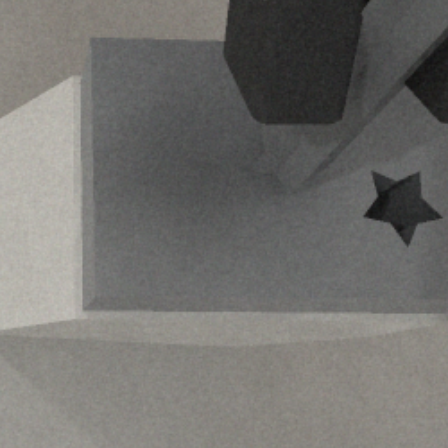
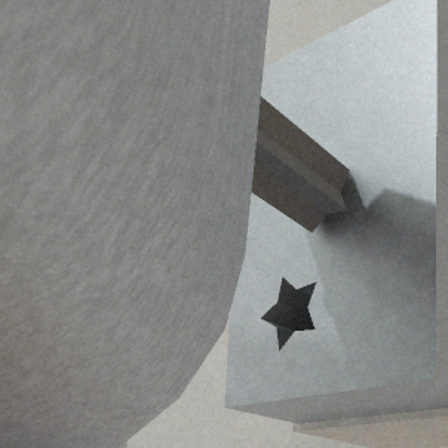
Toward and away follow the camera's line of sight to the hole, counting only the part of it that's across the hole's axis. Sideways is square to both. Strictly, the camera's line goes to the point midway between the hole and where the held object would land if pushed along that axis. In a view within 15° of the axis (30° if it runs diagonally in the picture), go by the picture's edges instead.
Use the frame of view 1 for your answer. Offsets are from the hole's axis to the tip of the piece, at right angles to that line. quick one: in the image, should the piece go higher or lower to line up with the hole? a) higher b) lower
b
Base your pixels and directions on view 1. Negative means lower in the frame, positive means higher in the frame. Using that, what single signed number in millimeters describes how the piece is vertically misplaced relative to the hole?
+6.3 mm
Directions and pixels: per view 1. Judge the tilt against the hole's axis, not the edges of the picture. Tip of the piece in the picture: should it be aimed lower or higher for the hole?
higher
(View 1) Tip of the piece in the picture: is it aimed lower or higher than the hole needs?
lower
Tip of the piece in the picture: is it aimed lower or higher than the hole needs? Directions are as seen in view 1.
lower
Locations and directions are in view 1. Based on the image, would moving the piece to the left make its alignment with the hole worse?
Yes
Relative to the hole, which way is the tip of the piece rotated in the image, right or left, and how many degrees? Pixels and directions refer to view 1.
Right, 3.4 degrees
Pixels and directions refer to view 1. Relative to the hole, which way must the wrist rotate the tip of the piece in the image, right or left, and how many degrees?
Left, 3.4 degrees
